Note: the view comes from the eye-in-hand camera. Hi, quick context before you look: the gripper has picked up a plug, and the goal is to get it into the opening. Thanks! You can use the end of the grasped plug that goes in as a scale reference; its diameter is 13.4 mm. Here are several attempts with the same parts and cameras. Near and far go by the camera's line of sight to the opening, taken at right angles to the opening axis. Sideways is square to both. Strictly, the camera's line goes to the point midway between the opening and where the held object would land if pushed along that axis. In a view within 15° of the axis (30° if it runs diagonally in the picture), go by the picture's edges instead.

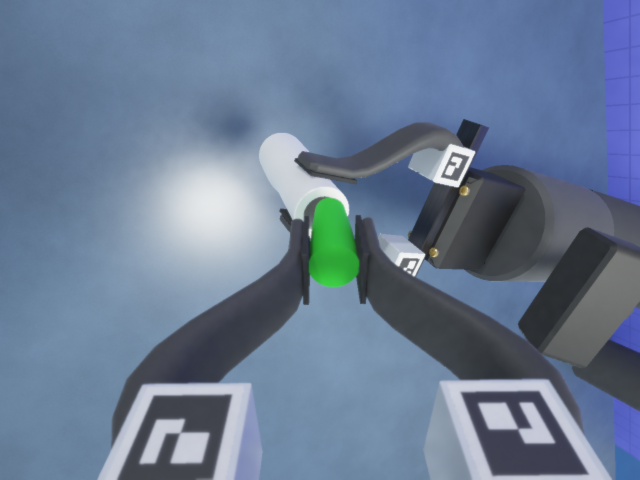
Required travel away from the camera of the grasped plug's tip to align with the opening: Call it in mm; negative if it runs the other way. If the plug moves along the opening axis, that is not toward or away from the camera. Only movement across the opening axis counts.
0

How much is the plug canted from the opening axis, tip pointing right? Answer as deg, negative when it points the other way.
14

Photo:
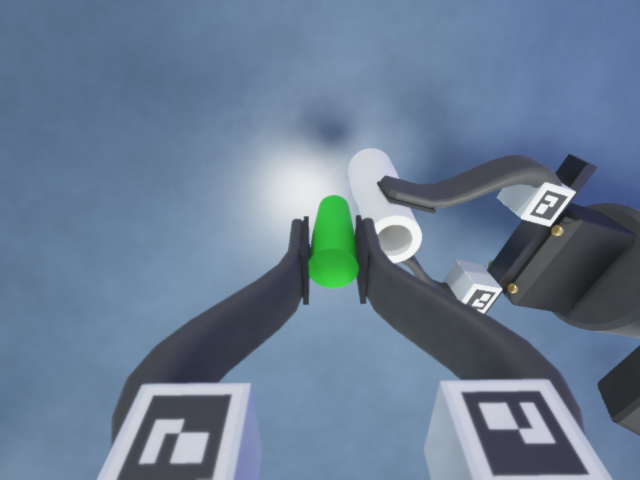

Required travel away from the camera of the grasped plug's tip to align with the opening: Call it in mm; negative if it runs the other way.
19

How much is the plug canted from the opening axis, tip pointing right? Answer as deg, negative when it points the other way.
3

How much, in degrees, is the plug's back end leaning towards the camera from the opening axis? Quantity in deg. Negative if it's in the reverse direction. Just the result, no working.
-2

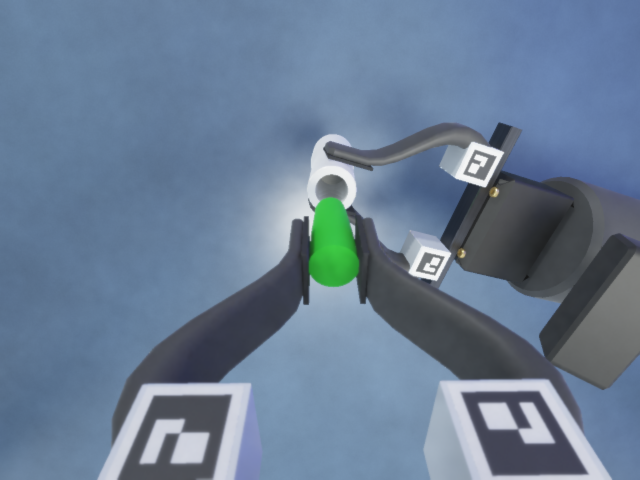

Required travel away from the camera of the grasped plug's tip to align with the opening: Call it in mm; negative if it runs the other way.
0

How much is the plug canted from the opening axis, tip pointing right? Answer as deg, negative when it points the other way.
-3

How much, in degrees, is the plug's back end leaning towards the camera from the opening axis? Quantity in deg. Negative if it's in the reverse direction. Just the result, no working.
-7

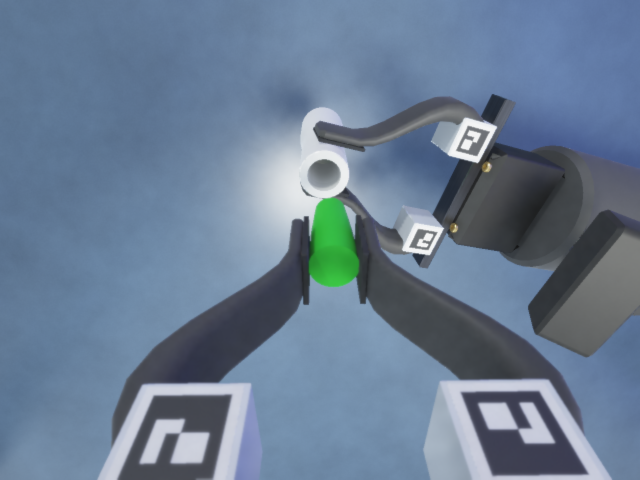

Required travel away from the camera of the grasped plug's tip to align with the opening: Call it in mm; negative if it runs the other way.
-3

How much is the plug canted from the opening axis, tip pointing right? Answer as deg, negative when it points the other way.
0

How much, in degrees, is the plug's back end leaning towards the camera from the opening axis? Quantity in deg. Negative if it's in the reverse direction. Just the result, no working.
0

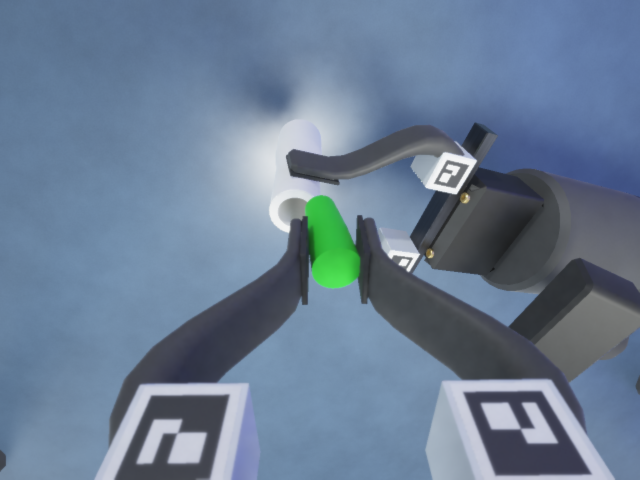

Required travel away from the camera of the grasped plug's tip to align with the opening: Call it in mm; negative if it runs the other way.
10

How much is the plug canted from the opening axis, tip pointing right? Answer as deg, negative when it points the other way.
-7

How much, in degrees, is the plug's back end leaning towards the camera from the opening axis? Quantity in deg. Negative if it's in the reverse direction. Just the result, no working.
3

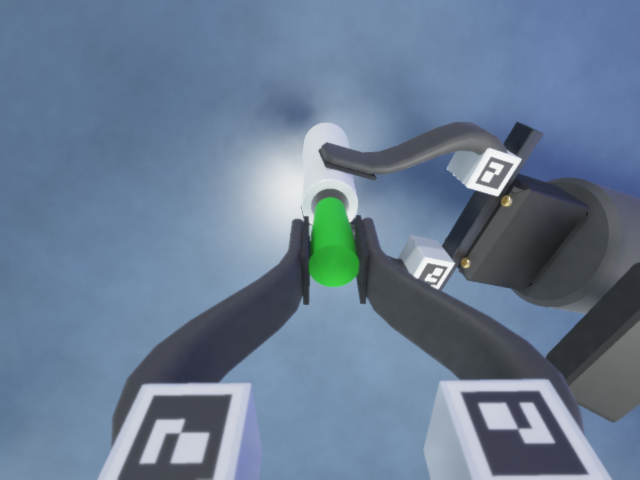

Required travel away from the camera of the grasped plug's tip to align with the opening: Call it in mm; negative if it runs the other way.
0

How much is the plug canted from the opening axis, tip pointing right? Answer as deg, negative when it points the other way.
0

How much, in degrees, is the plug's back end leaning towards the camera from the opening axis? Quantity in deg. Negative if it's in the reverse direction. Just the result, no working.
0

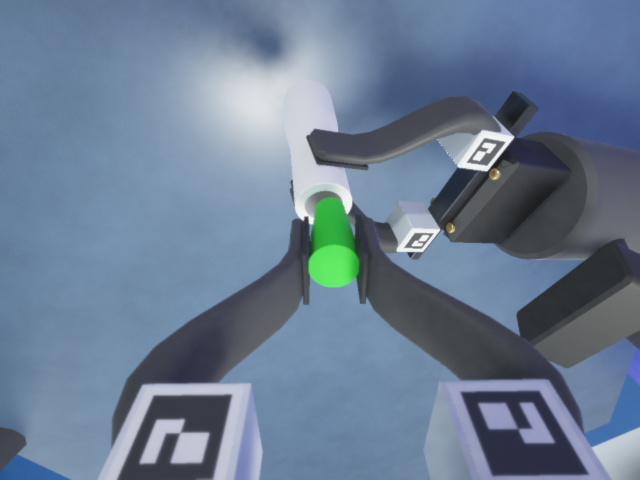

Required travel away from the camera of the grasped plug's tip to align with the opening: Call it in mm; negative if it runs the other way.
0

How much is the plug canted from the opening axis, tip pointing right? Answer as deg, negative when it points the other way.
3

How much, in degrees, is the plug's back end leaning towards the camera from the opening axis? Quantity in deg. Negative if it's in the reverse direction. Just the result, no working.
17

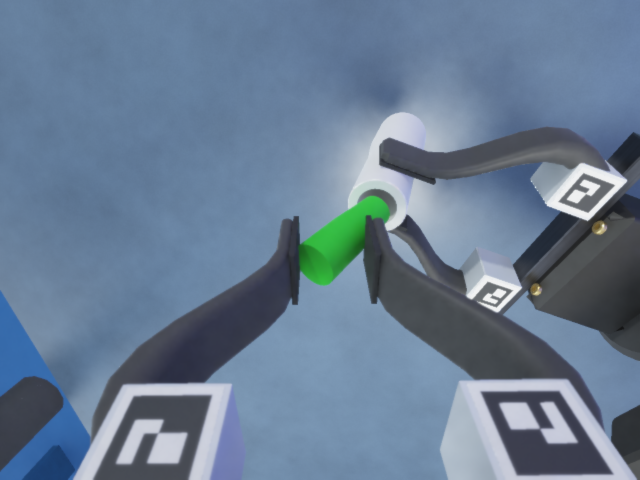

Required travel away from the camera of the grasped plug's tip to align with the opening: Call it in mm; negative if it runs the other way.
0

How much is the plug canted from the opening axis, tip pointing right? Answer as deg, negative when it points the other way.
20

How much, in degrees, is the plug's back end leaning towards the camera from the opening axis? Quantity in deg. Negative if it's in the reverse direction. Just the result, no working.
-9
